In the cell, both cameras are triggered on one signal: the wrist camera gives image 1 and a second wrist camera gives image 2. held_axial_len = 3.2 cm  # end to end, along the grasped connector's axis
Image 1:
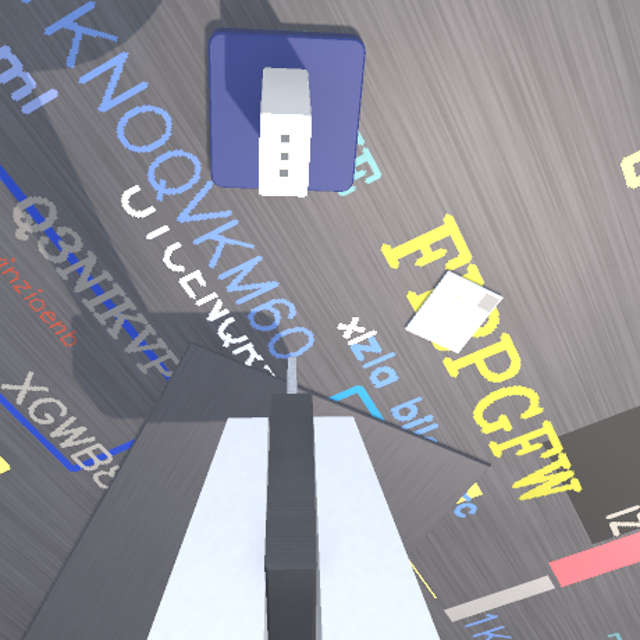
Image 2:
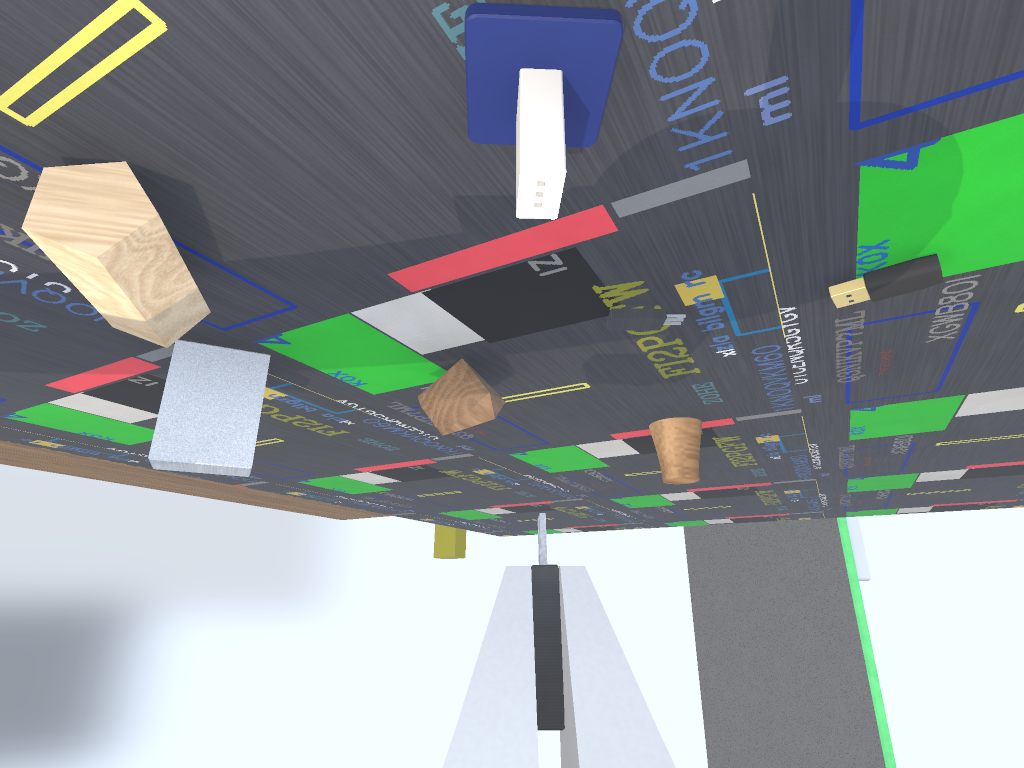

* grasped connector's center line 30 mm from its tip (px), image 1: (291, 589)
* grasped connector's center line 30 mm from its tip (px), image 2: (547, 708)

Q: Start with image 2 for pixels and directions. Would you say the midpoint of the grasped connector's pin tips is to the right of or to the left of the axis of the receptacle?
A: left

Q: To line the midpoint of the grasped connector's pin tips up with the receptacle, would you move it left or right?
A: right
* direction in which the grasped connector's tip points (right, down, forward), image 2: [-0.01, -0.93, 0.36]
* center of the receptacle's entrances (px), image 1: (284, 156)
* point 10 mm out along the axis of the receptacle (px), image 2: (540, 233)
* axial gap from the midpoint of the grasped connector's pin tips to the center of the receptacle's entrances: 69.7 mm
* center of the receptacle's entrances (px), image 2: (539, 195)
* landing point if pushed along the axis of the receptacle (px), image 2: (536, 195)

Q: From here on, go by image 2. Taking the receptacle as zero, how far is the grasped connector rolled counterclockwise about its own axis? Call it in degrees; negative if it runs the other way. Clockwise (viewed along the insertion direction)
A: 3

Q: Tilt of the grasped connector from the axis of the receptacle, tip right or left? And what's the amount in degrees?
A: left, 1 deg
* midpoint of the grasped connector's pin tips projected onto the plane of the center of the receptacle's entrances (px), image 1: (288, 156)
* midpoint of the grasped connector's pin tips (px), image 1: (292, 383)
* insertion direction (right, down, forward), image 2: [0.00, -0.93, 0.36]
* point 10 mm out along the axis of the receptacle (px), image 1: (284, 178)
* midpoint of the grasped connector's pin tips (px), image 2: (541, 516)
